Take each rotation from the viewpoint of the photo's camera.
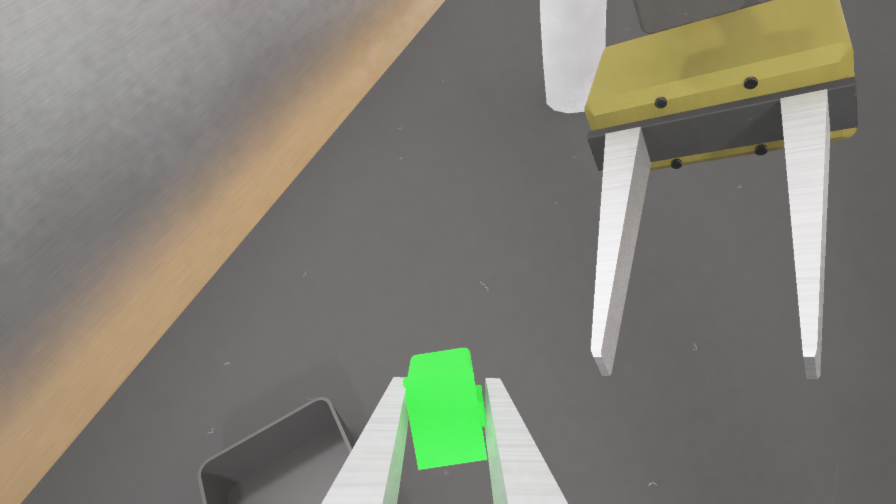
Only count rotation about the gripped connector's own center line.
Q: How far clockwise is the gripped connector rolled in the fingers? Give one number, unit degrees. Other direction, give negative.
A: -10
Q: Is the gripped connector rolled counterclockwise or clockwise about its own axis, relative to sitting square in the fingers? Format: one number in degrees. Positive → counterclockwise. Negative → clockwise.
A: +10
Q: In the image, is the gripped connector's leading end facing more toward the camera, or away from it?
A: away
